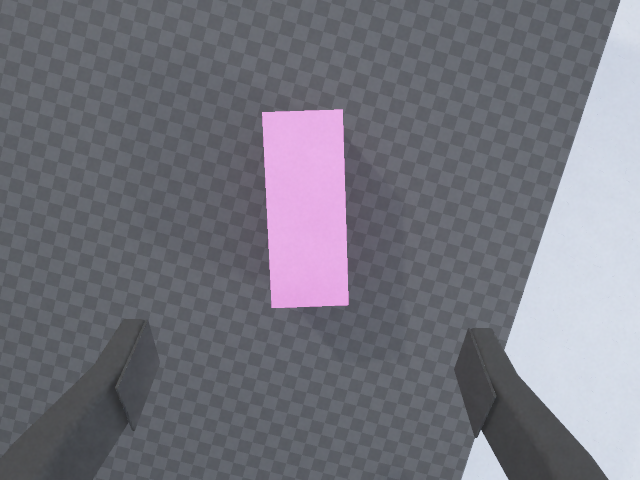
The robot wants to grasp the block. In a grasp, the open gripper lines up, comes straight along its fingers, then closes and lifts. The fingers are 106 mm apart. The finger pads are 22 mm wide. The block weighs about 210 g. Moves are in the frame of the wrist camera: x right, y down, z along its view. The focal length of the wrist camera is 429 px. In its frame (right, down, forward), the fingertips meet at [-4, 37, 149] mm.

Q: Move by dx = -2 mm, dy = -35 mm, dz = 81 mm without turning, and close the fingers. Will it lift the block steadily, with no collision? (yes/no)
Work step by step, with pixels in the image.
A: Open fingertips: [208, 239] and [406, 245]
Their height above the table: 52 mm
Way in: clear.
The fingers overlap it by 8 mm from their tips.
Width at the pads: 42 mm
Once gripped, the pads press on it about 5° from head-on.
Weight: about 210 g
Center of mass: [307, 209]
The pads can hold that.
Answer: yes
